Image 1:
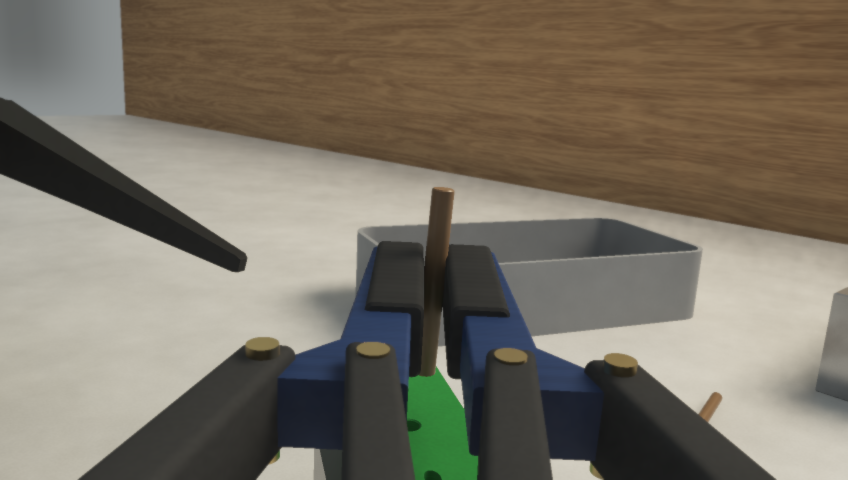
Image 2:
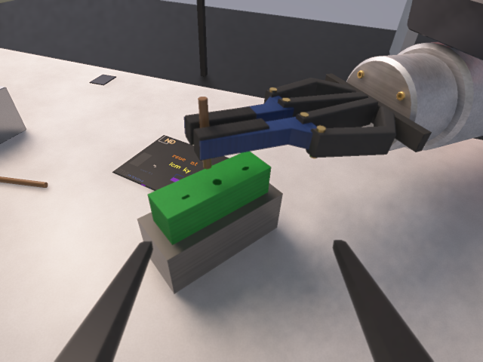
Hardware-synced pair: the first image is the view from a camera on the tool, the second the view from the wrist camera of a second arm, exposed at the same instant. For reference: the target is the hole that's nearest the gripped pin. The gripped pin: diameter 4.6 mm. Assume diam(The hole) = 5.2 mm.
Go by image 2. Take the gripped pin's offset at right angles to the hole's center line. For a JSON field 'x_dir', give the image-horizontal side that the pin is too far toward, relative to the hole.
left
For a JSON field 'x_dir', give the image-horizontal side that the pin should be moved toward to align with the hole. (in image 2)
right
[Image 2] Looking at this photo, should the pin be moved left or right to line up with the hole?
It should be moved right.
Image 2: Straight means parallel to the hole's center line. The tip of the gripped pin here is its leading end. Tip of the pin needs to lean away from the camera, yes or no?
Yes
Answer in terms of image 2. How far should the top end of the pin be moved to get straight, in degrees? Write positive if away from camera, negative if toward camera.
-2.5°
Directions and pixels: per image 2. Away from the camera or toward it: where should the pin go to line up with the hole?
Toward it
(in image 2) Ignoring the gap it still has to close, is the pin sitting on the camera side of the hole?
No
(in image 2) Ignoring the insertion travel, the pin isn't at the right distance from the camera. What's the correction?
Bring it closer to the camera.
